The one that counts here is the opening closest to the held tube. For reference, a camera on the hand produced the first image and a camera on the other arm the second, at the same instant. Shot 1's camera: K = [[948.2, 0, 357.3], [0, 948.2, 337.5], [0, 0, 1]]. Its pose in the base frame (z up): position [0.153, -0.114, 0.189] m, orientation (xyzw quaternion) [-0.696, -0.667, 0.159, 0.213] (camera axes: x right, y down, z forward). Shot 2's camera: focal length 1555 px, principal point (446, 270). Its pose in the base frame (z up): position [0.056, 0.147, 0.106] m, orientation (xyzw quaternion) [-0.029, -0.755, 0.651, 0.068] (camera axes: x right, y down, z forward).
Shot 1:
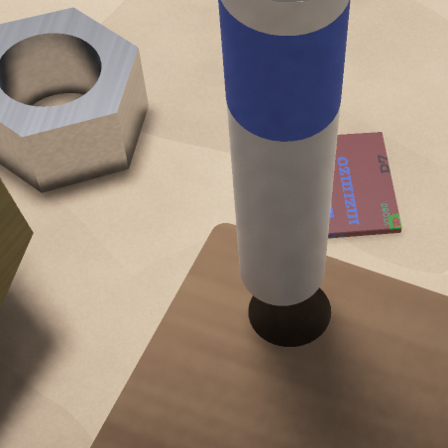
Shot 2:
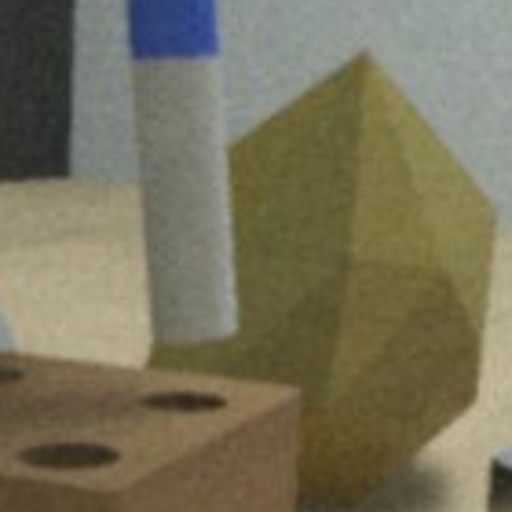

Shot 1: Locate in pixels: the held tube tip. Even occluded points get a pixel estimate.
(282, 270)

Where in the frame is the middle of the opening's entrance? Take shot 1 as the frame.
(289, 311)

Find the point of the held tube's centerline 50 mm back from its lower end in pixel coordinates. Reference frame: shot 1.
(283, 74)

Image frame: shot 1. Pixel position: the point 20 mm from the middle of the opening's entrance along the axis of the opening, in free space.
(290, 245)

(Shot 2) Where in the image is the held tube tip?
(194, 335)

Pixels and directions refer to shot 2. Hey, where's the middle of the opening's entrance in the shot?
(184, 401)

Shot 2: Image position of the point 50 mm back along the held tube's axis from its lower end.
(173, 35)

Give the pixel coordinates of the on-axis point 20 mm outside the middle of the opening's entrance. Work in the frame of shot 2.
(189, 284)

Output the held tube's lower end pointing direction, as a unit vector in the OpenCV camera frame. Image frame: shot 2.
[0.04, 0.99, 0.16]

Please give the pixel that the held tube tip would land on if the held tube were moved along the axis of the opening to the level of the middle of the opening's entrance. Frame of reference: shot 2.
(191, 400)

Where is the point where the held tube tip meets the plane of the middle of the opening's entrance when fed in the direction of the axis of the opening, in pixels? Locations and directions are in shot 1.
(282, 305)

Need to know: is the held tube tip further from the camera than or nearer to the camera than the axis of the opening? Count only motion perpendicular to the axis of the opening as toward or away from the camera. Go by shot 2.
Further

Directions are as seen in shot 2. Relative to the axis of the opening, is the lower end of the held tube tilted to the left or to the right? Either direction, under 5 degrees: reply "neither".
Right

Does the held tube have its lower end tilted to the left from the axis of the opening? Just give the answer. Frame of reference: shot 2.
No

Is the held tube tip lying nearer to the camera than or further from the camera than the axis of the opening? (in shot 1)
Further

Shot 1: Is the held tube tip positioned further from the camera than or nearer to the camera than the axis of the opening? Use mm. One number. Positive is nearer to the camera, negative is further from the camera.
-1.1

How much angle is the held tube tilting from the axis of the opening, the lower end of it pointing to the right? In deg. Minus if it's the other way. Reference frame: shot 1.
0
